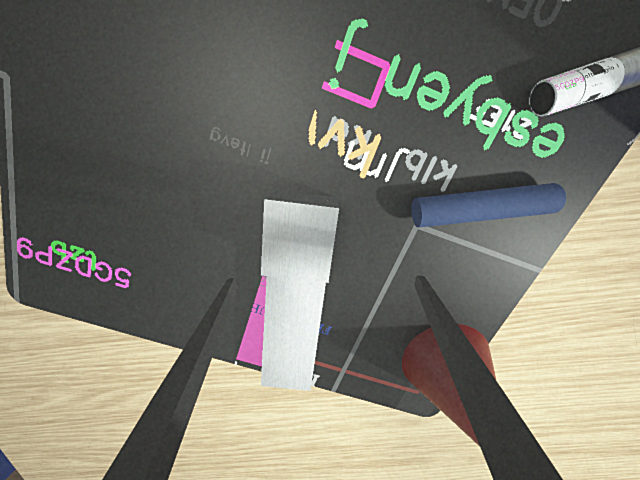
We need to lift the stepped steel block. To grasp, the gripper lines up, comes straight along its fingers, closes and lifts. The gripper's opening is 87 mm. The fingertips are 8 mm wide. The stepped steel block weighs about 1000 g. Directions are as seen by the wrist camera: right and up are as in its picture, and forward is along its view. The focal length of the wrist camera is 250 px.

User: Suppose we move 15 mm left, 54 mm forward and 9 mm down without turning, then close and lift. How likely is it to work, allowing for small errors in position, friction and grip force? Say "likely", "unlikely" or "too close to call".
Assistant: likely

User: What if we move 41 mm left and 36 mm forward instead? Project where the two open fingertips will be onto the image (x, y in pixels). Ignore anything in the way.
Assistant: [190, 272] and [328, 270]

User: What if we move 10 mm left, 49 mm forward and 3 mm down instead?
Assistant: [245, 274] and [373, 272]

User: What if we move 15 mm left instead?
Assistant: [206, 282] and [385, 280]

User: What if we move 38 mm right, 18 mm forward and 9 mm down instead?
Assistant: [314, 293] and [471, 291]
